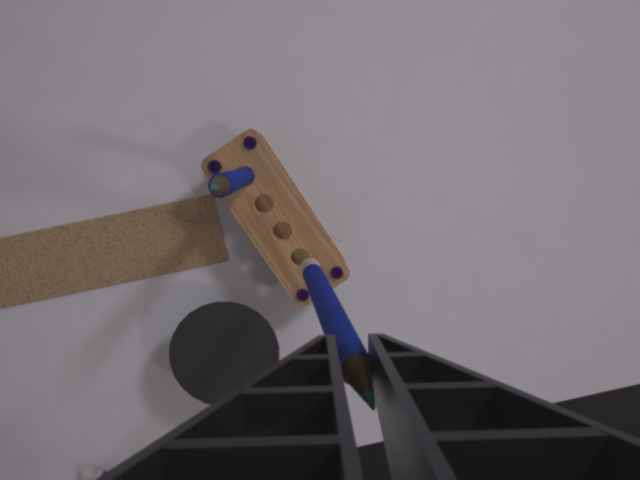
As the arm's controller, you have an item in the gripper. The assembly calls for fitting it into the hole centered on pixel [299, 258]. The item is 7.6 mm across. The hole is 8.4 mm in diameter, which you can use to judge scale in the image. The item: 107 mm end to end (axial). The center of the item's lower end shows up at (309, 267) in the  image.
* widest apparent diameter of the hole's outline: 18 px
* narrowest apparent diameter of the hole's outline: 18 px
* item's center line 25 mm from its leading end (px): (317, 284)
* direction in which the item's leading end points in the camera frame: [-0.13, -0.18, 0.98]
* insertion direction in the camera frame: [-0.04, -0.16, 0.99]
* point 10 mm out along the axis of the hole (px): (299, 262)
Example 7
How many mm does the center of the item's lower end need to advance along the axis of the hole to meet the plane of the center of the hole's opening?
Hard to tell from nearly end-on: about 25 to 49 mm. A look from the side would help.
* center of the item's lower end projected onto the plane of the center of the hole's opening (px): (307, 249)
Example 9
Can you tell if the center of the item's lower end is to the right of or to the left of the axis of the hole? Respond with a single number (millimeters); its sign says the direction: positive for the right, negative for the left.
4
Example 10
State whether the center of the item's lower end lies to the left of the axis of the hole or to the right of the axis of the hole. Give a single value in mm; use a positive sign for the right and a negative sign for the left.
4
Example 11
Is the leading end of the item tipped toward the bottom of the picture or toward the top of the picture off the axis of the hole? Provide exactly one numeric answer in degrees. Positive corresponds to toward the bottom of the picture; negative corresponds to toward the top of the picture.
-1.1
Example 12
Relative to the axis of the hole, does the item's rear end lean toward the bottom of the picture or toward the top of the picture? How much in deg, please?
1.1 deg down
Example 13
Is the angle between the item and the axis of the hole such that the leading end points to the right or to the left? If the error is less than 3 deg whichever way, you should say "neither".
left
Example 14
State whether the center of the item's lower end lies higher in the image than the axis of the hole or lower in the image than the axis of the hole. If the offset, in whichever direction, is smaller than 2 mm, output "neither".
higher
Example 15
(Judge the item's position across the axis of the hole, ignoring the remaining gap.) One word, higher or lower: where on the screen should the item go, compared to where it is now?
lower
